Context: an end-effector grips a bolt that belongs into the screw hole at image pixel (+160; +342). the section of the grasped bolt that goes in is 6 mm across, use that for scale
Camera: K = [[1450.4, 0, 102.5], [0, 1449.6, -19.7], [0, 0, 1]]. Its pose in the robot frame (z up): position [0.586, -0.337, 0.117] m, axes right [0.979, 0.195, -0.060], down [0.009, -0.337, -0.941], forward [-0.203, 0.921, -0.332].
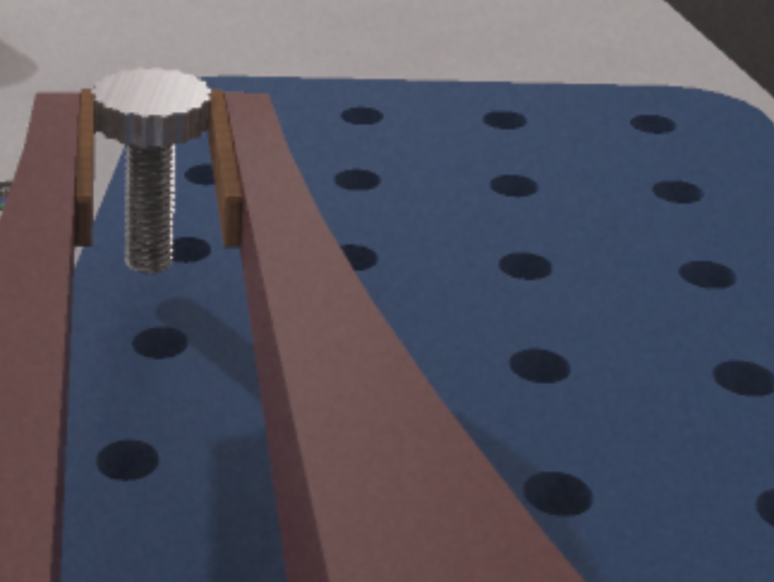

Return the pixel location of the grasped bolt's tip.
(148, 262)
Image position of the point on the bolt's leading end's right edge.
(171, 262)
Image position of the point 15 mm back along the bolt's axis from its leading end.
(150, 155)
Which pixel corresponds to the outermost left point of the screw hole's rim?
(132, 344)
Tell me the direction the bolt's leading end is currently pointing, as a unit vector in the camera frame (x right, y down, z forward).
[0.00, 0.94, 0.33]
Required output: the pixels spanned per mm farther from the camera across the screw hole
4.8
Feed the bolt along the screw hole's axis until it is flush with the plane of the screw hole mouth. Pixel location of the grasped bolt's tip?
(150, 287)
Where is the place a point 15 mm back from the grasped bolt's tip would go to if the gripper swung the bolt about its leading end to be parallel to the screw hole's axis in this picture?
(142, 155)
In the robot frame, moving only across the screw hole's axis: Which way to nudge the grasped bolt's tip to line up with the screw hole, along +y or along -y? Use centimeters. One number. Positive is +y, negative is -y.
-1.20
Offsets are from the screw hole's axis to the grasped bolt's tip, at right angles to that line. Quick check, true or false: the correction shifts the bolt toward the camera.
True
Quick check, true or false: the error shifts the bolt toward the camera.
False
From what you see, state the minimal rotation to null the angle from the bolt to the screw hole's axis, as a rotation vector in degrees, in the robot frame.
[1, -3, 0]
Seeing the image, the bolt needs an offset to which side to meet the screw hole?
The right
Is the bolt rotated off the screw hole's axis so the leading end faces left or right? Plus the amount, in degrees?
3.6° left
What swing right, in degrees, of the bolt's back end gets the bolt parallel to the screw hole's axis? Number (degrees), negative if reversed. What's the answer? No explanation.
-3.6
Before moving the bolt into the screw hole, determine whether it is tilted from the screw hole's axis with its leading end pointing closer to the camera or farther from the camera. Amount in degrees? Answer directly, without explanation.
0.1° closer
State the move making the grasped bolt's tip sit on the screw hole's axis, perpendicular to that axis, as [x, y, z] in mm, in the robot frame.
[3.2, -12.0, 0.0]
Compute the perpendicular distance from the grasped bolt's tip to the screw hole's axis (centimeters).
1.24
